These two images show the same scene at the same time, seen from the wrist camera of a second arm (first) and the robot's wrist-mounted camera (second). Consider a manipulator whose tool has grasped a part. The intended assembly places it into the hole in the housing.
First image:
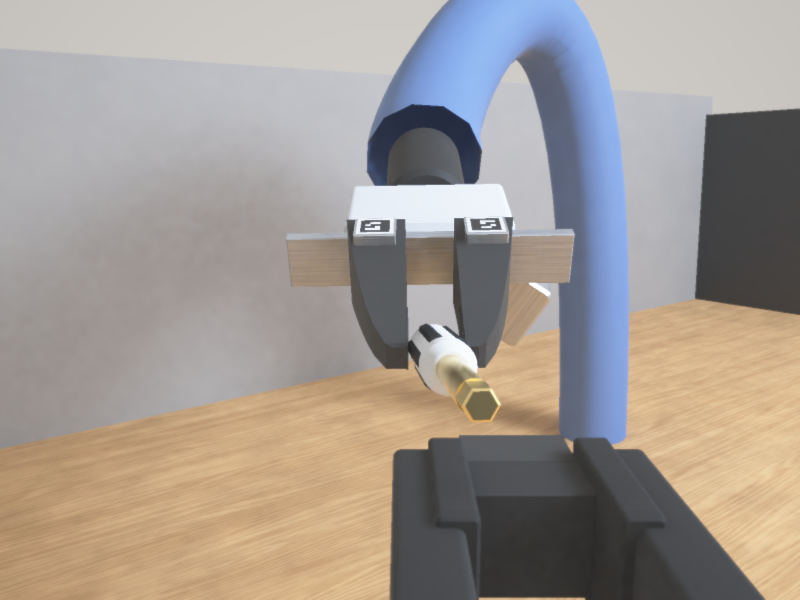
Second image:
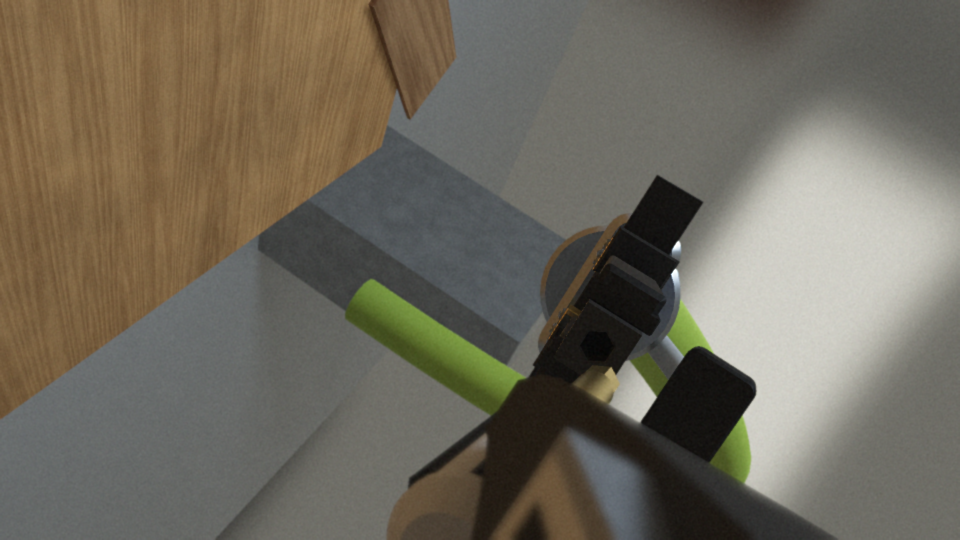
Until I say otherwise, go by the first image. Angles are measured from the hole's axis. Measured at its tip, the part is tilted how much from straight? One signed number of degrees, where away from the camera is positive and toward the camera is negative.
-5°
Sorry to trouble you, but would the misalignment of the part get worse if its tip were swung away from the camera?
No
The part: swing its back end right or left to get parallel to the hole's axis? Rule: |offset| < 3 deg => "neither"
Right
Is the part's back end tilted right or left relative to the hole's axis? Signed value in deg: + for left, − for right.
+6
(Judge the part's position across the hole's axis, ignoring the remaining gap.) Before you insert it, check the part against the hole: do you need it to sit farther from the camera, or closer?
Farther
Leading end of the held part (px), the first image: (481, 405)
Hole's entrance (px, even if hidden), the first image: (509, 479)
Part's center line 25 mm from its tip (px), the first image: (464, 384)
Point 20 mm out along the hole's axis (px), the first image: (495, 438)
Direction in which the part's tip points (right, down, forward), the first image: [0.07, 0.07, -0.99]
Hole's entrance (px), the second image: (597, 346)
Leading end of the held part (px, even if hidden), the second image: (601, 381)
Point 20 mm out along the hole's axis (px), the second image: (594, 359)
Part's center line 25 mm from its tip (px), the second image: (580, 405)
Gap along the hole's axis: 30.3 mm
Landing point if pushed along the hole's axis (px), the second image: (604, 359)
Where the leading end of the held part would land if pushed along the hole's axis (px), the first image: (500, 460)
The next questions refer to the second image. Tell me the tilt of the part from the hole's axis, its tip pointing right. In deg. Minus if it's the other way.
+8
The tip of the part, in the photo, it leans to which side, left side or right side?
right
